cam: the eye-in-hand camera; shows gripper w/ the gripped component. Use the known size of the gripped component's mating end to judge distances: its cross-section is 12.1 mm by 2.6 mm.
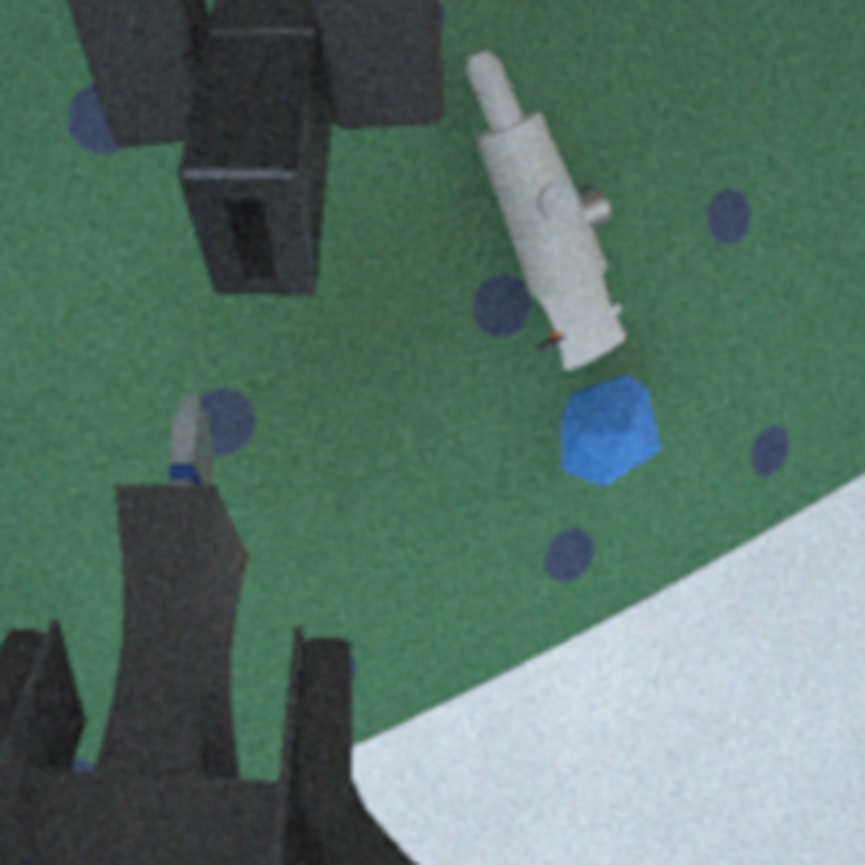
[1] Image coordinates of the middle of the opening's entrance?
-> (252, 242)

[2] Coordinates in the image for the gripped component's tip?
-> (197, 408)

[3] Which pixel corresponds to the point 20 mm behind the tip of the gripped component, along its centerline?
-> (185, 573)

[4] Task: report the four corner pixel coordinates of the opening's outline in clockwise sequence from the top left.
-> (223, 199), (263, 199), (278, 279), (243, 279)

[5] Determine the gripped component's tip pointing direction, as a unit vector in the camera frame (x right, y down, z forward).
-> [0.00, -0.93, 0.36]

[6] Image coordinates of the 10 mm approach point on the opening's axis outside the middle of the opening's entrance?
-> (239, 348)

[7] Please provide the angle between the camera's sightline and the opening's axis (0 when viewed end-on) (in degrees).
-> 58

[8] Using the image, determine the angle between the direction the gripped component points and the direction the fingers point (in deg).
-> 38

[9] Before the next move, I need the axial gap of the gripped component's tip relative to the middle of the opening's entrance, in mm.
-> 1.6

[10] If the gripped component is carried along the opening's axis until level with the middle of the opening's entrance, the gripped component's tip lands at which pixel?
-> (198, 395)

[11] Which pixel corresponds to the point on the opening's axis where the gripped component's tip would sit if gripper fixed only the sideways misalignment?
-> (250, 258)

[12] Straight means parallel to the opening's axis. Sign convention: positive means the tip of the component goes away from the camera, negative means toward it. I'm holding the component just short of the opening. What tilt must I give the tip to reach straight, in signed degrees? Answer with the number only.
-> -3

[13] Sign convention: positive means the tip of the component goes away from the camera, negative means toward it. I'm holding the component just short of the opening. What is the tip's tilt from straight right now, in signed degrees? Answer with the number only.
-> 3

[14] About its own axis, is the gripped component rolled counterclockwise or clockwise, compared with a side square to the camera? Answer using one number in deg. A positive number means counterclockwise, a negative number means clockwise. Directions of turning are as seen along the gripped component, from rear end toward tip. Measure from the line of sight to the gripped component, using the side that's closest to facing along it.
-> 12

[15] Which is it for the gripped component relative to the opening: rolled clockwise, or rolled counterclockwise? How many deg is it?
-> 0°

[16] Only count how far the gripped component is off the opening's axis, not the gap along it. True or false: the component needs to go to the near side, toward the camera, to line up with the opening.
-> True

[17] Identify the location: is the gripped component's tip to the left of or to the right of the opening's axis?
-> Left

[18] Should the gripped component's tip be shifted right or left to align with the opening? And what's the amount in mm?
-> 3.3 mm right
